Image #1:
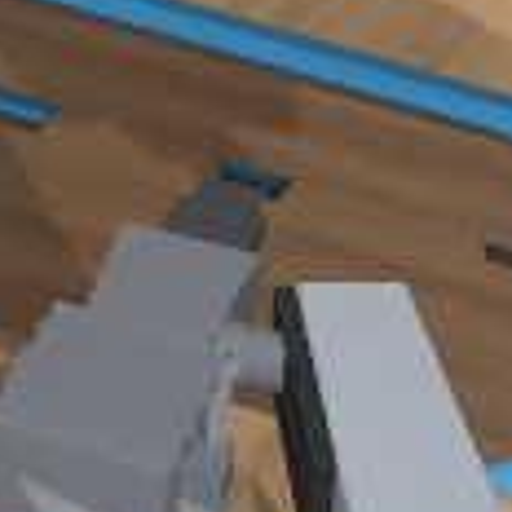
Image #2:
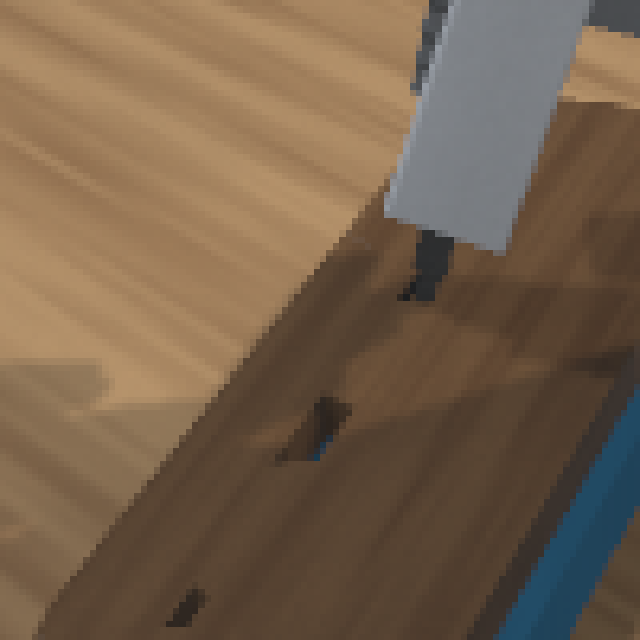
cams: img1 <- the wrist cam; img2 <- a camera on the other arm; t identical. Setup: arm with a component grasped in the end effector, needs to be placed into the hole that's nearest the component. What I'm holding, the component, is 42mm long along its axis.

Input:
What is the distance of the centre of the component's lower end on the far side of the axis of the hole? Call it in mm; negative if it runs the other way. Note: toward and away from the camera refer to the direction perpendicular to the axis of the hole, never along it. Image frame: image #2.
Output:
-1.4
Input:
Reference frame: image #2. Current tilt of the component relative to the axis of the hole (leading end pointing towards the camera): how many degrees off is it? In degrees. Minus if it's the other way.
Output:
-18
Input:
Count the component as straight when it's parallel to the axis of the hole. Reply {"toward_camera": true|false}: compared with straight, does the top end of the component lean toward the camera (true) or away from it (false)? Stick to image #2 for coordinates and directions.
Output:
{"toward_camera": true}
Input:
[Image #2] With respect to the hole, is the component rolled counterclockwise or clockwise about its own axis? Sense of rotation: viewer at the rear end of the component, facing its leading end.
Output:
Counterclockwise
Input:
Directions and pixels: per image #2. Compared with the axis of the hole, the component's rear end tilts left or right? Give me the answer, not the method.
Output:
Right
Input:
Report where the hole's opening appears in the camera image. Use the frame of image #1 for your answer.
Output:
(251, 180)
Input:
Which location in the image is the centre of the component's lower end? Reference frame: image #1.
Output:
(236, 189)
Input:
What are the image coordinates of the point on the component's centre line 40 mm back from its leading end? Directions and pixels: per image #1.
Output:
(83, 473)
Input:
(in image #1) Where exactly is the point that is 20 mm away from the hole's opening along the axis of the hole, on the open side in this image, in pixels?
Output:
(253, 256)
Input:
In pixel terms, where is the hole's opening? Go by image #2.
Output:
(426, 280)
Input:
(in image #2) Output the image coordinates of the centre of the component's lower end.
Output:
(430, 278)
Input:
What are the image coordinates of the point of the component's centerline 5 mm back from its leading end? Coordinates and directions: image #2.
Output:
(439, 239)
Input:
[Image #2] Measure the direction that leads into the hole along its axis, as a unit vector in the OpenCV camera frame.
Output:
[0.04, 0.86, 0.52]
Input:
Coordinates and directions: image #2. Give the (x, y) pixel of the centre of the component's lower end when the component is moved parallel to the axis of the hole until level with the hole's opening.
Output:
(431, 288)
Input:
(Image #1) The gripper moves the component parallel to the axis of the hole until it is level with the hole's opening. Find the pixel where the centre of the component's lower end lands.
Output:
(236, 186)
